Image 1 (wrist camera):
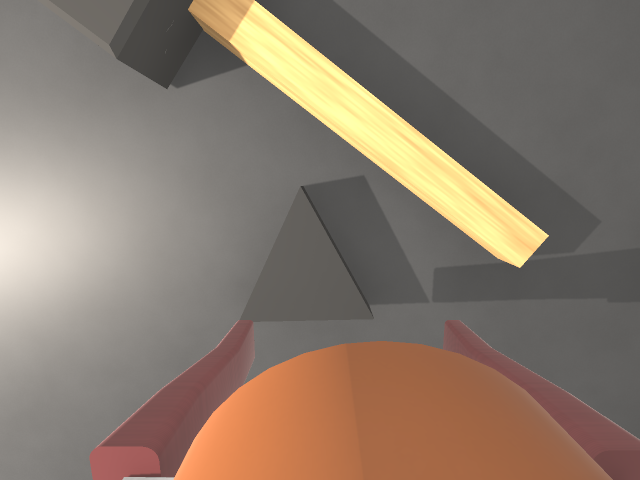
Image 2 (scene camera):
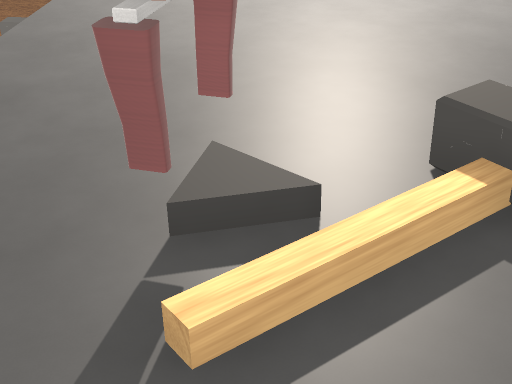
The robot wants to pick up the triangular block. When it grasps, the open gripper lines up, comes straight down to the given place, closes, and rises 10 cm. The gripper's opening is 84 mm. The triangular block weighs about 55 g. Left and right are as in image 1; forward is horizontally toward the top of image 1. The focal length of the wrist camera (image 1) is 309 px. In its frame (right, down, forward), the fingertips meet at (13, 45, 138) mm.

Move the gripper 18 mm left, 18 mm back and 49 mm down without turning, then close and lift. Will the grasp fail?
Yes

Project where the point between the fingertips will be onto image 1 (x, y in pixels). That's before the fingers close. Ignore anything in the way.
(311, 327)
